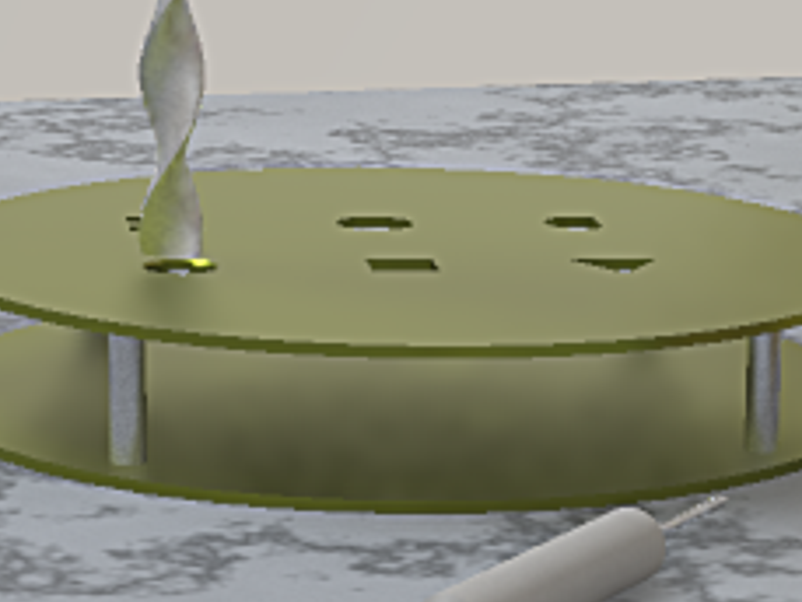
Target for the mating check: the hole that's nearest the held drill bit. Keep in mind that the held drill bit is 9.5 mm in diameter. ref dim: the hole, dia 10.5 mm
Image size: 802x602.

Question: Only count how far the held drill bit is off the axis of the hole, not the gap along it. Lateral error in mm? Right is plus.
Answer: -1.4 mm
